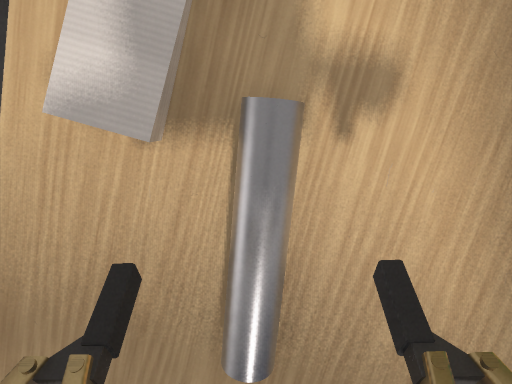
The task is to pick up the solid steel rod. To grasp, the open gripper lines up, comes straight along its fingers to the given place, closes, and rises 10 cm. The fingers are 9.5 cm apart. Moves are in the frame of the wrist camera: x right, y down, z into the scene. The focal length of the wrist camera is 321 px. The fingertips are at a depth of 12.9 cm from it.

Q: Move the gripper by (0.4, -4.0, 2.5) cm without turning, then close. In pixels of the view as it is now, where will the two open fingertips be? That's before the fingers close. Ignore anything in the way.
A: (166, 175) and (363, 171)

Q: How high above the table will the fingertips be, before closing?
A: 2.4 cm

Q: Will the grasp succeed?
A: No.

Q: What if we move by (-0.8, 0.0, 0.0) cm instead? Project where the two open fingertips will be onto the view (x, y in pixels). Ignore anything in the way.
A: (118, 271) and (354, 268)
